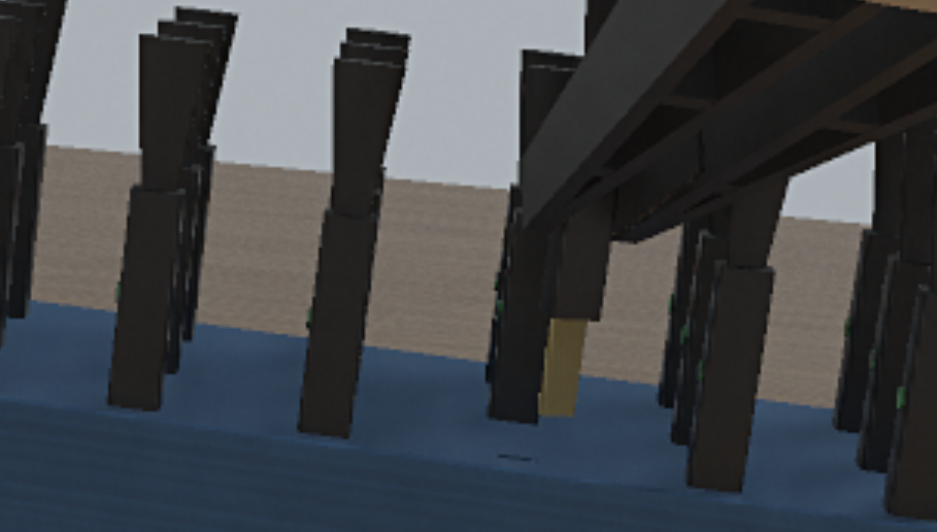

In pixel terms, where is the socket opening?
(516, 458)

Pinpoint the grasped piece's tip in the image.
(555, 414)

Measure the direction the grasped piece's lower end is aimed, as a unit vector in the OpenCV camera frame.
[-0.11, 0.98, 0.16]

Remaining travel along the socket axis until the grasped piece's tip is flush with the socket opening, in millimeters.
5.9 mm

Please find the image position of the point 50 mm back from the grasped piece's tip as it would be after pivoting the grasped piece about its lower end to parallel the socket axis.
(605, 61)

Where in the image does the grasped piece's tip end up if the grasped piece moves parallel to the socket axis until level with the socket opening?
(550, 455)

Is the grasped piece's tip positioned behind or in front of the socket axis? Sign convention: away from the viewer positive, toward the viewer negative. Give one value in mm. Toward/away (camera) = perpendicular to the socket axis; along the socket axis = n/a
4.3

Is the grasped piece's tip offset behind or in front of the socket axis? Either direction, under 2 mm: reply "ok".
Behind

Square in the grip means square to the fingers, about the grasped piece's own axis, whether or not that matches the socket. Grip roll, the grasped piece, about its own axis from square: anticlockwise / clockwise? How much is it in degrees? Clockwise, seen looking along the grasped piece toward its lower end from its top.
Can't tell exactly from this view: somewhere between 23 degrees clockwise and 15 degrees anticlockwise. I'd look again from closer, or from another side.

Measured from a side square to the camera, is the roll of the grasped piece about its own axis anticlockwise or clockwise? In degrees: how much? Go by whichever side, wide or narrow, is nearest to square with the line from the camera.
Can't tell exactly from this view: somewhere between 9 degrees anticlockwise and 47 degrees anticlockwise. A closer look or another angle would help.

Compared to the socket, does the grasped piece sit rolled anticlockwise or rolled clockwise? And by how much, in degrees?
Can't tell exactly from this view: somewhere between 8 degrees anticlockwise and 46 degrees anticlockwise. A closer look or another angle would help.
